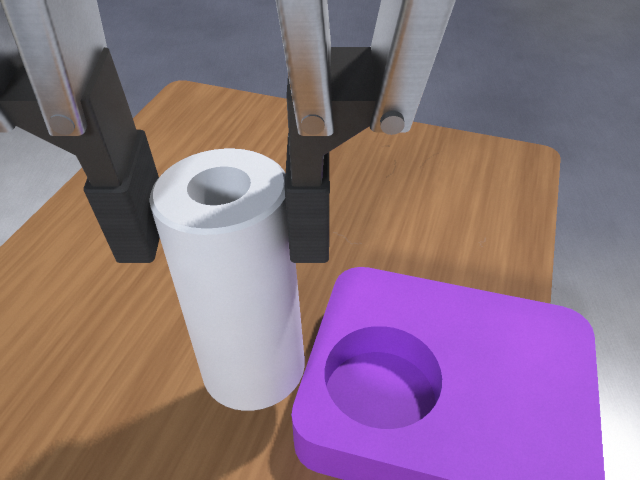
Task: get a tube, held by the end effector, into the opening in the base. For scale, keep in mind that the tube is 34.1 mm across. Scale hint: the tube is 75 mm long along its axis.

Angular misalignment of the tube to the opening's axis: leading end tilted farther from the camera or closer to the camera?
Closer
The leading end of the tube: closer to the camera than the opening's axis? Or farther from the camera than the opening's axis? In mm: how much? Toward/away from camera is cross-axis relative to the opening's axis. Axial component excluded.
2 mm farther
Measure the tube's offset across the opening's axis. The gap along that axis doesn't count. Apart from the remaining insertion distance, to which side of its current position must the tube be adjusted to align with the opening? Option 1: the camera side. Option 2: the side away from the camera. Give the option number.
1
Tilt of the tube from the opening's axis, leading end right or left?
Right
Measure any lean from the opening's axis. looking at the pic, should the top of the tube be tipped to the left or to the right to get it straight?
right
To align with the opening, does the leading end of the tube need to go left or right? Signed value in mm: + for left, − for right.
-43
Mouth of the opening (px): [383, 373]
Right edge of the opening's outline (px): [441, 372]
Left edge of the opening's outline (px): [324, 374]
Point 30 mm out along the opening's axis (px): [390, 319]
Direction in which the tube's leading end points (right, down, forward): [0.03, 0.74, 0.67]
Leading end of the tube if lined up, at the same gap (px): [383, 367]
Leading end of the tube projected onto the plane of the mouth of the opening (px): [254, 371]
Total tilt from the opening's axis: 3°
